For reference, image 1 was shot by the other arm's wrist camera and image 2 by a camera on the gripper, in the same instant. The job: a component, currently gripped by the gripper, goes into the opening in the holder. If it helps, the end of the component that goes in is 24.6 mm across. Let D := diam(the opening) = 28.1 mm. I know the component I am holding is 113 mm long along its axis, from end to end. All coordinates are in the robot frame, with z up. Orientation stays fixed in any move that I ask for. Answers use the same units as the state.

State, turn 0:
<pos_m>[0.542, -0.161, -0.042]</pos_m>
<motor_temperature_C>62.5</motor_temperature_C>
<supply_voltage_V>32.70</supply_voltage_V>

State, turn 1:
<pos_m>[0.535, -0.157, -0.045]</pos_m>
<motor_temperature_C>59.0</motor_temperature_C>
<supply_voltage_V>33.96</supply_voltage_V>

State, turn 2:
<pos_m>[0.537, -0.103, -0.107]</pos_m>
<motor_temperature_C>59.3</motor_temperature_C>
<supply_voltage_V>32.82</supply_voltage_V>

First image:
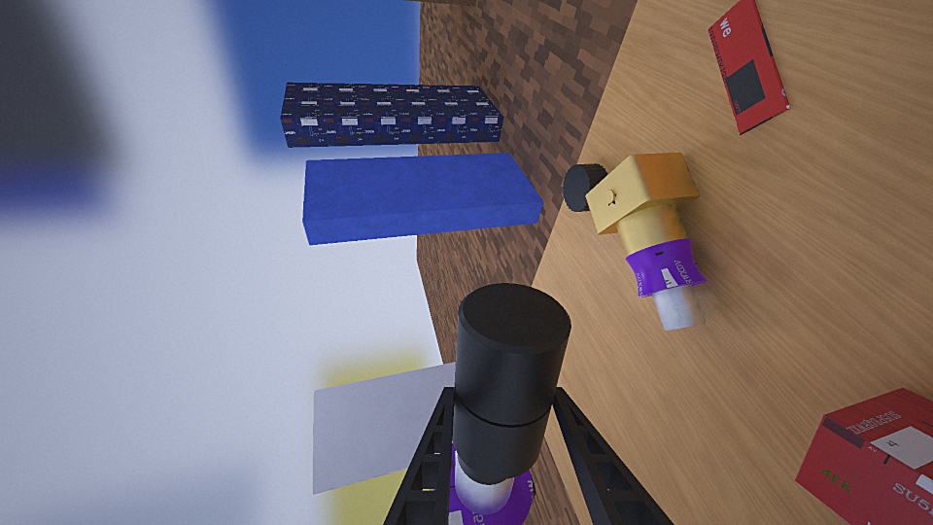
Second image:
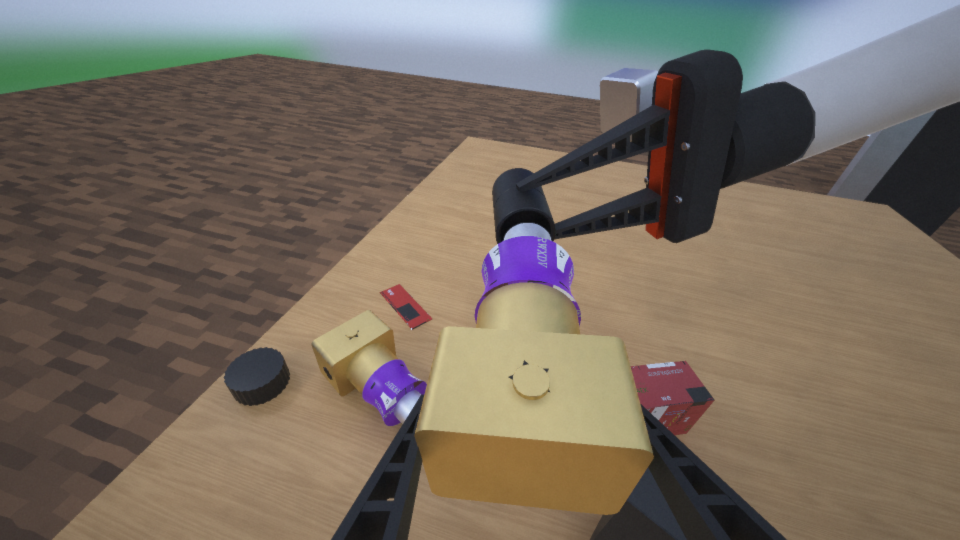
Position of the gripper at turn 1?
[0.535, -0.157, -0.045]
